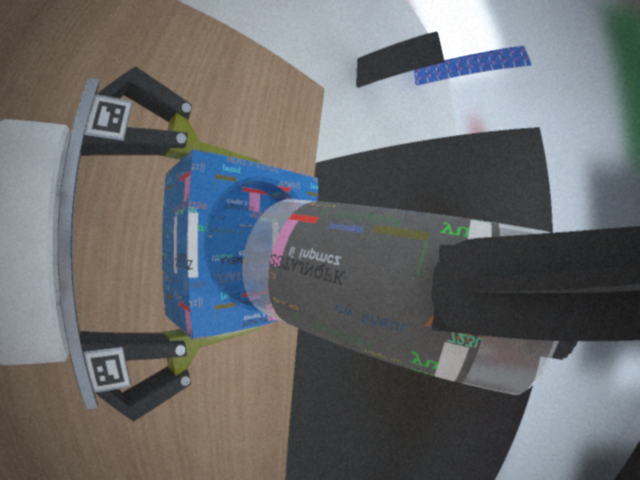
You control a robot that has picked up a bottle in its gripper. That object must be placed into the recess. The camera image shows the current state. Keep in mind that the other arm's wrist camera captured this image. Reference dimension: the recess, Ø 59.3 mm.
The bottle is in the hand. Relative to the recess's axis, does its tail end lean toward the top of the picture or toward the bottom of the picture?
down

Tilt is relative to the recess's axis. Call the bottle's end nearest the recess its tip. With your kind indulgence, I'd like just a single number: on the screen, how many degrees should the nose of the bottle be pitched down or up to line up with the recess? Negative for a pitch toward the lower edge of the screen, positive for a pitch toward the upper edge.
-9.0°

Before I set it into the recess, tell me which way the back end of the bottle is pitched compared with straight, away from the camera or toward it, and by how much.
Away from the camera by 9.4°

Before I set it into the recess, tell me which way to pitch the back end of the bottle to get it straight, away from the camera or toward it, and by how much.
Toward the camera by 9.4°

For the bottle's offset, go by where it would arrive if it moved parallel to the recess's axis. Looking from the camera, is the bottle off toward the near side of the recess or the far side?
Far side

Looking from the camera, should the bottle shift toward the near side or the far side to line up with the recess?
Near side

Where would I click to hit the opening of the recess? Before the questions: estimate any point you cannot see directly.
(266, 243)

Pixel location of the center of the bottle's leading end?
(284, 257)

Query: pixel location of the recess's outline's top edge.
(269, 181)

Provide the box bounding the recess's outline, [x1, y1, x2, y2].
[208, 180, 310, 306]

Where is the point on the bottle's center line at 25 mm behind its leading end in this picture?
(332, 269)

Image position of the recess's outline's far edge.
(310, 245)

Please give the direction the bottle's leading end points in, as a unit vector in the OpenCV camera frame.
[-0.83, -0.15, 0.54]

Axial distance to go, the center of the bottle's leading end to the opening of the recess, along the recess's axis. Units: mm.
9.5 mm

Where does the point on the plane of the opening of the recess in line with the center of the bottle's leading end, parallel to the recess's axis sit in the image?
(271, 256)

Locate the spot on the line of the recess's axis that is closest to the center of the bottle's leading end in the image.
(279, 243)

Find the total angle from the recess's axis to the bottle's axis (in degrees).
13.0°
